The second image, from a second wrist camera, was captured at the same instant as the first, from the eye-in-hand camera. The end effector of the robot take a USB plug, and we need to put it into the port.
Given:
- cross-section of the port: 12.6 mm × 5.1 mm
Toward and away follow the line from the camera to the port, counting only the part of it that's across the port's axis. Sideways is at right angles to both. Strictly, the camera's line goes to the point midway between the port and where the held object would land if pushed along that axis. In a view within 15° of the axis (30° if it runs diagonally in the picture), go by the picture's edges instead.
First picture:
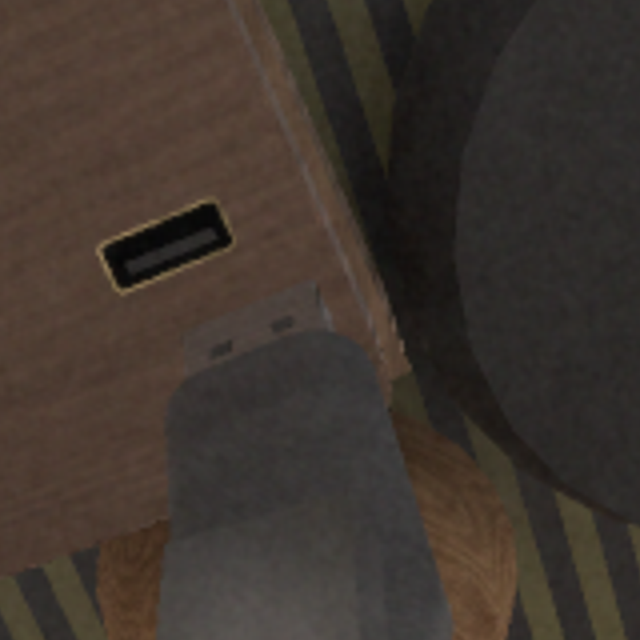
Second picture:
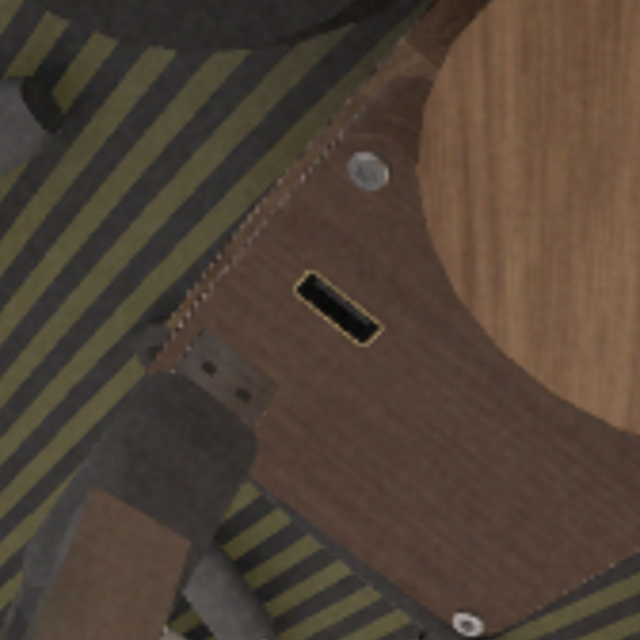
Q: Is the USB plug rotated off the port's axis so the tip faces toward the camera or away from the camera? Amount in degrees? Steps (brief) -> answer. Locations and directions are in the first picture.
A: If it were straight, the USB plug would be seen about 21° from end-on
It's seen about 29° from end-on
Its back end leans 29 - 21 = 8° away from the camera, so its tip points toward the camera
Answer: 8° toward

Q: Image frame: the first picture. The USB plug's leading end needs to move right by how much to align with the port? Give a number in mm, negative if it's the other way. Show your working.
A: Tip at (256, 325), port at (166, 246)
Gap along the axis ≈ 22.8 mm
Pushed straight in, it lands at (250, 241)
Its miss has a component of 83.8 px right
Scale that way ≈ 10.04 px/mm
Offset = 83.8 / 10.04 = 8.3 mm
Answer: -8.3

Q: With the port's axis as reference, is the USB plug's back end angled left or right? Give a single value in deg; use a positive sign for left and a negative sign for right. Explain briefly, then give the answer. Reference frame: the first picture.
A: Tip at (256, 325)
20 mm back along its center line: (280, 459)
If it were straight, that would be at (264, 428)
The difference has a component of 17.1 px right
At about 14.14 px/mm, that's 17.1 / 14.14 = 1.2 mm
Its back end leans asin(1.2 / 20) = 3° that way, so its tip points left
Answer: -3
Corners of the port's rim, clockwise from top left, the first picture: (98, 247), (214, 199), (234, 244), (120, 291)
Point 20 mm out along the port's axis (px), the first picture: (158, 318)
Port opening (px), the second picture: (337, 308)
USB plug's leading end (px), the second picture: (233, 366)
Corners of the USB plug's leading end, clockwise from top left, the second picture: (204, 326), (280, 384), (261, 405), (187, 347)
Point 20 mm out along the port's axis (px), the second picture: (280, 400)
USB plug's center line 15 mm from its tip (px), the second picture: (188, 436)
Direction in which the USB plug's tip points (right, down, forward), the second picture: [0.22, -0.64, 0.74]
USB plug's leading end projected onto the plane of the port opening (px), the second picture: (304, 262)
